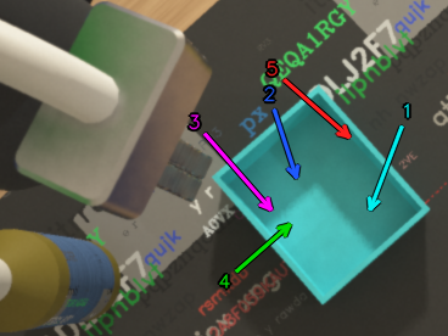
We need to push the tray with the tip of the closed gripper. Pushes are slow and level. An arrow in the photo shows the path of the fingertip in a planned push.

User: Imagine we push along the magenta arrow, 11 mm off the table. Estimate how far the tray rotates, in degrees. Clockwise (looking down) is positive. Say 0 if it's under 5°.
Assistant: -24
